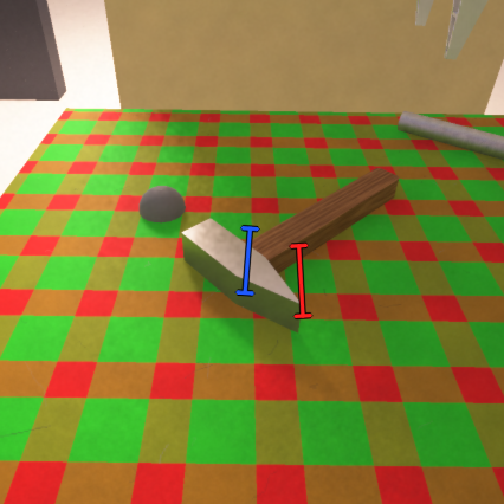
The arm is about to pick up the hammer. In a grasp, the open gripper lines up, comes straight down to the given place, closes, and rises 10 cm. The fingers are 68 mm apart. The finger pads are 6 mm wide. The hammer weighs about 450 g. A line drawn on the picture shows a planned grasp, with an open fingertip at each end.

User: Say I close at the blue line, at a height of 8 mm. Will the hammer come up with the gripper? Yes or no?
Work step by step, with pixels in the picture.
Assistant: Open fingertips: (245, 292) and (250, 228)
Way in: a finger hits the hammer at (249, 276).
Answer: No
